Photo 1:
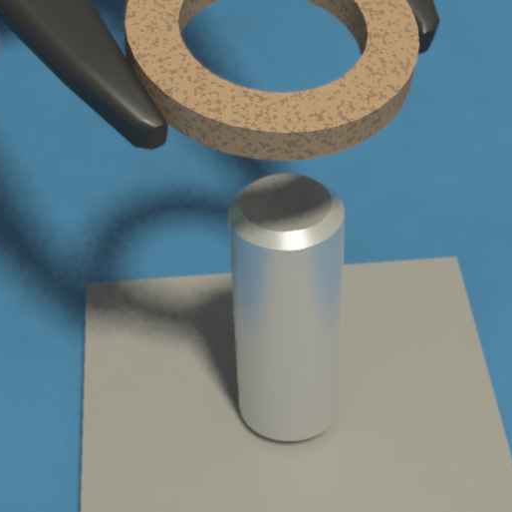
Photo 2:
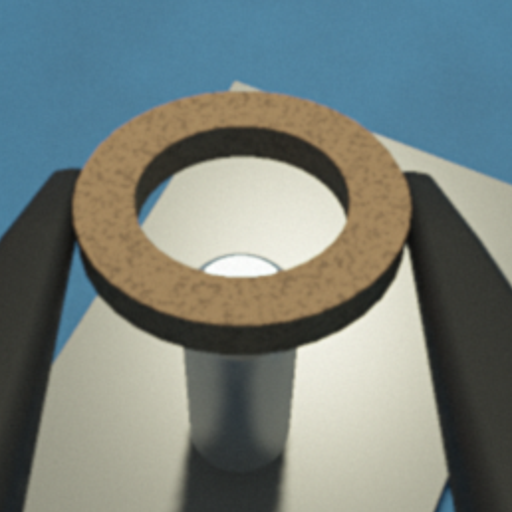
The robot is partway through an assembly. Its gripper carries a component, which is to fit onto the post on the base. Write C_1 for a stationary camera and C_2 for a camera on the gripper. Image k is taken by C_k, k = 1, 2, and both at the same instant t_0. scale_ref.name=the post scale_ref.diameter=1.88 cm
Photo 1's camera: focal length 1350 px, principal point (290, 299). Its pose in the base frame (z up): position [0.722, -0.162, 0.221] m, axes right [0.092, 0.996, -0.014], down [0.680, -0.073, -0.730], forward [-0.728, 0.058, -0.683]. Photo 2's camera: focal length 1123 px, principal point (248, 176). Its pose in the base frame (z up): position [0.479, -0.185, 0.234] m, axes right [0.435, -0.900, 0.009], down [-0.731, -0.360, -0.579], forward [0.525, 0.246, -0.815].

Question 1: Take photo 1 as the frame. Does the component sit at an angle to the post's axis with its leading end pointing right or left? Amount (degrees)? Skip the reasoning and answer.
left, 6°
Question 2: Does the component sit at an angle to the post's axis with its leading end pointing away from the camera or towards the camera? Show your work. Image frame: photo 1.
If it were straight, the component would be seen about 57° from end-on
It's seen about 47° from end-on
Its tail end leans 57 - 47 = 10° towards the camera, so its leading end points away from the camera
So: away
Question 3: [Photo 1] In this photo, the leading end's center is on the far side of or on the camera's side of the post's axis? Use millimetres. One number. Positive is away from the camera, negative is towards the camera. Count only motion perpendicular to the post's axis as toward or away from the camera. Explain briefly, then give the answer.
Photo 1: leading end at (270, 55), post at (285, 202)
Photo 2: leading end at (242, 227), post at (240, 298)
Let g be the gap along the axis, d the offset away from photo 1's camera, and s the offset to the right in photo 1
s ≈ -1.9 mm
In photo 1 it looks 21.8 mm out along the axis: 0.78 g + 0.63 d = 21.8
In photo 2 it looks 9.3 mm out along the axis: 0.49 g - 0.76 d + 0.43 s = 9.3
Solving: g = 25.4 mm, d = 3.1 mm
So: +3.1
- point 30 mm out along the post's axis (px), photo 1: (282, 40)
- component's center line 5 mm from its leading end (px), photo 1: (273, 29)
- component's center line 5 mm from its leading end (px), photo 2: (241, 200)
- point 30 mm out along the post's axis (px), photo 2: (241, 185)
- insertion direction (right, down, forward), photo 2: [-0.01, 0.58, 0.81]
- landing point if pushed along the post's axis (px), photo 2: (241, 320)
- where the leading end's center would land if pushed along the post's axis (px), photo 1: (273, 190)
